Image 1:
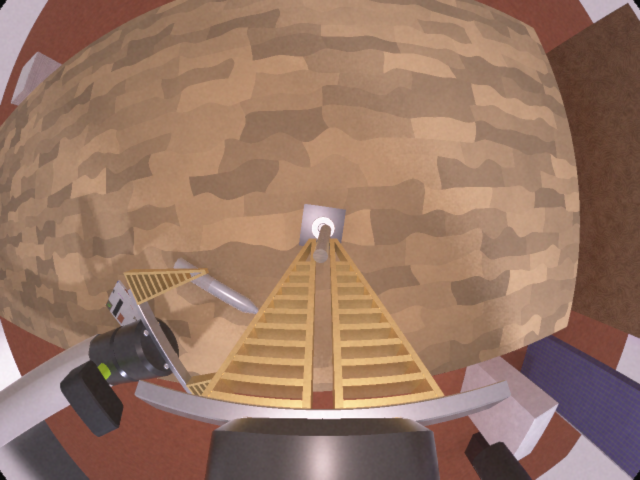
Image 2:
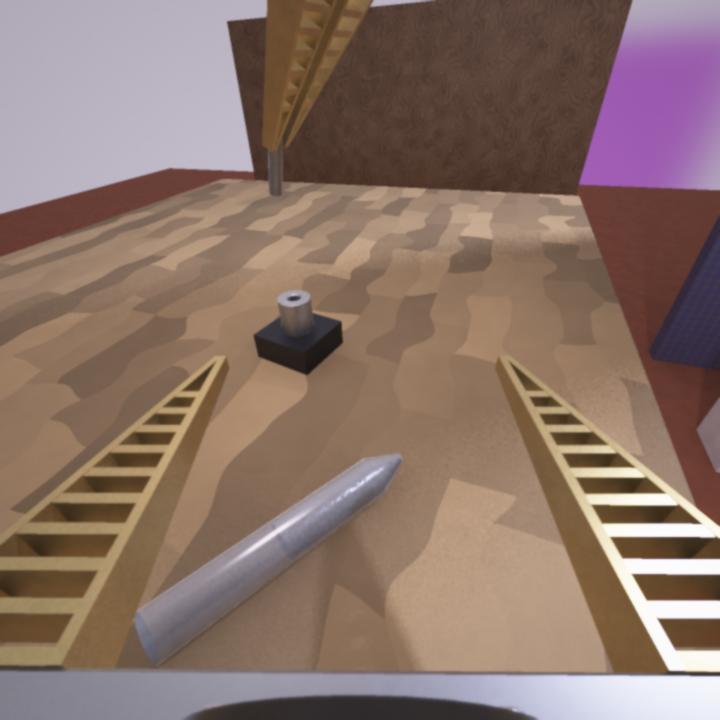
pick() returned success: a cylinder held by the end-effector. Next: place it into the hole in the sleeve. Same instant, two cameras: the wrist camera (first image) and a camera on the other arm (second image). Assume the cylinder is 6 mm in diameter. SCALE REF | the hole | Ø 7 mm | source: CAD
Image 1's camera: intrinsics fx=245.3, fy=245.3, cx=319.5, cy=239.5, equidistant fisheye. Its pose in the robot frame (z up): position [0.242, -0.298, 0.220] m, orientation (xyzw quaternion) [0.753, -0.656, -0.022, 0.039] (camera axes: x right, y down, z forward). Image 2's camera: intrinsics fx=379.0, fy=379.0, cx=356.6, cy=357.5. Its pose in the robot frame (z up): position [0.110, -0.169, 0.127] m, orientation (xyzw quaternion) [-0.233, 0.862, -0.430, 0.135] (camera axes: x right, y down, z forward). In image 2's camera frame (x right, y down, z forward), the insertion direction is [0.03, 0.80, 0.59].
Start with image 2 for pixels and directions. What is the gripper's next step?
Tilt the cylinder's back end 7.8° left and 12.5° farther from the camera, pivoting on its tip. Shift the cylinder 1.2 mm right and 0.8 mm closer to the camera. Then slide it straight in.
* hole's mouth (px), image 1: (323, 228)
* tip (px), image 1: (325, 229)
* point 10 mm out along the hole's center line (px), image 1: (323, 229)
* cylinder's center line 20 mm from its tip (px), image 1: (323, 241)
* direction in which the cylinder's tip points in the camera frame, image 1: [0.08, -0.32, 0.94]
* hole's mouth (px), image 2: (293, 297)
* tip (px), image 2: (275, 193)
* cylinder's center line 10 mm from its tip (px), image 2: (275, 170)
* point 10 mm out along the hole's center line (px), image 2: (291, 280)
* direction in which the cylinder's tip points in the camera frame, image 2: [-0.14, 0.67, 0.72]
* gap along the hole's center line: 52.2 mm
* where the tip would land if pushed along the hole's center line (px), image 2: (291, 297)
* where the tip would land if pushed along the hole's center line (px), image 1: (323, 226)
